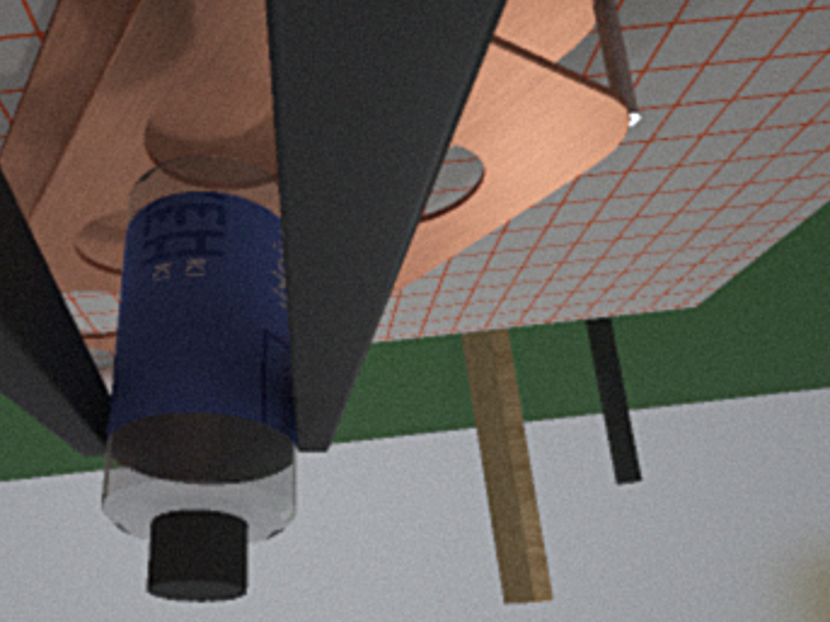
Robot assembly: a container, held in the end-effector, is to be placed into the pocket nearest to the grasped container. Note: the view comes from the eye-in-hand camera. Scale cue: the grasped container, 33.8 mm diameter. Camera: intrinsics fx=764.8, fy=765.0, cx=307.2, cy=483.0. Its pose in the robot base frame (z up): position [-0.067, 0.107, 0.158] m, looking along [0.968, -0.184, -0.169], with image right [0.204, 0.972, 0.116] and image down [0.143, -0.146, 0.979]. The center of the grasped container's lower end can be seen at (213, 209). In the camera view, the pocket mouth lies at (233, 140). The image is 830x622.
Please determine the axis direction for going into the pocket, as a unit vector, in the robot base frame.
[0.00, 0.00, -1.00]

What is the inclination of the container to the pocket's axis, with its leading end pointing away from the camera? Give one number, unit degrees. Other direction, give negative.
10

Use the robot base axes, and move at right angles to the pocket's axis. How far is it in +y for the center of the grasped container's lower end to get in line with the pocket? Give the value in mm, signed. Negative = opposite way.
4.3

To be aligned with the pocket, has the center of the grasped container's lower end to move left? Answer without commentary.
No

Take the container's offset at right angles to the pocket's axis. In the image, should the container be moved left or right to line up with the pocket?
Right

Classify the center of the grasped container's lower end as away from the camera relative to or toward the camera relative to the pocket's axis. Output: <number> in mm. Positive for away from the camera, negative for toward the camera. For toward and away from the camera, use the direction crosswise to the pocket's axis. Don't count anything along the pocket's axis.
-4.7

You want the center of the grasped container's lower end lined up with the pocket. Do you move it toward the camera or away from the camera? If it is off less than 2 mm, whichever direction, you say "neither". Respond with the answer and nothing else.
Away

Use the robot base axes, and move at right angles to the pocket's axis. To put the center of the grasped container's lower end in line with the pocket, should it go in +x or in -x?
+x

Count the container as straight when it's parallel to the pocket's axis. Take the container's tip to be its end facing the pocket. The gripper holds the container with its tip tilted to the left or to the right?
The tip is tilted to the right.

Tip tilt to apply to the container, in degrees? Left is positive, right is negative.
+7°

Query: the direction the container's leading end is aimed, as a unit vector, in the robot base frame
[0.20, 0.07, -0.98]

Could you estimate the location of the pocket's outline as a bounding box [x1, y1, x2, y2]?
[143, 79, 321, 190]

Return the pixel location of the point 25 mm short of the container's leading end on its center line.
(209, 314)

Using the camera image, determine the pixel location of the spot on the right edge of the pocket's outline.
(321, 134)

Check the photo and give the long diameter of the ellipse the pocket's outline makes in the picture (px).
178

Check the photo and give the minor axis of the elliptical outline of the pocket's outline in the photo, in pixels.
110

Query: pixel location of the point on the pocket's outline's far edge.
(237, 189)

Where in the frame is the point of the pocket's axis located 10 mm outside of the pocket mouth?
(238, 183)

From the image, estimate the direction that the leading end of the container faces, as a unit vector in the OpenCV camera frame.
[-0.01, -0.94, 0.35]

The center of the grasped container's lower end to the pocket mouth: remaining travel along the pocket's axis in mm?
18.2 mm

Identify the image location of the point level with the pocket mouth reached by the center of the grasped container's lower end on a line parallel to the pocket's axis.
(205, 129)
